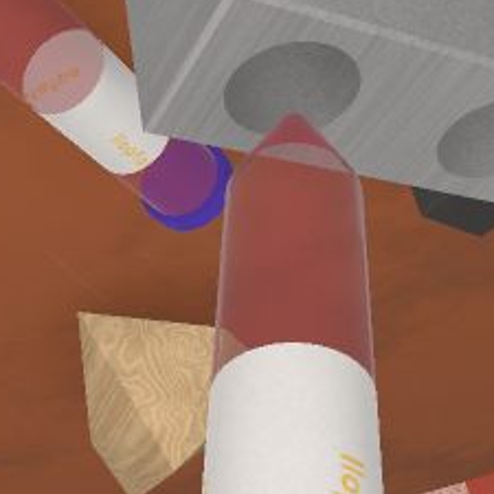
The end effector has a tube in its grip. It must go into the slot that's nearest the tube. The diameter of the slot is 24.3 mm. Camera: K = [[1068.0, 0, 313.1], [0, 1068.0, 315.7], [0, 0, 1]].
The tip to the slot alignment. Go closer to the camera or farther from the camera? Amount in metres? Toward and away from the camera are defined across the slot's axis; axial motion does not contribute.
0.008 m closer

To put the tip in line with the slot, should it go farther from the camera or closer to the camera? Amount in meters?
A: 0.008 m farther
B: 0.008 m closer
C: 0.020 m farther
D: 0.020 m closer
B

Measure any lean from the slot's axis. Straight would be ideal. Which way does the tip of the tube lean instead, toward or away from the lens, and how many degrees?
Away from the lens, 17°

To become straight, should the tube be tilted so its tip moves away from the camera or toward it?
It should be tilted so its tip moves toward the camera.

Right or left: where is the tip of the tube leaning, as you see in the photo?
right

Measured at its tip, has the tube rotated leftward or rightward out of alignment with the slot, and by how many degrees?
Rightward, 7°

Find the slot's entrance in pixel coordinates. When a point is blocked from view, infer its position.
(292, 91)

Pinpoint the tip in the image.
(294, 126)

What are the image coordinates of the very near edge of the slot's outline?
(282, 44)

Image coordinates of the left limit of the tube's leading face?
(279, 129)

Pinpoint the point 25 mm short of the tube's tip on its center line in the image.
(294, 215)

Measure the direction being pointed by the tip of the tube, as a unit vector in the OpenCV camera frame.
[-0.01, -0.71, 0.70]

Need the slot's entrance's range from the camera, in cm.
19.0 cm

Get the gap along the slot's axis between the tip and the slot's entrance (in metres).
0.001

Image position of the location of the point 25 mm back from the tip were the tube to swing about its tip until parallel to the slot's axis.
(320, 241)

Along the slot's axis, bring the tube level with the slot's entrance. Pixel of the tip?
(293, 122)
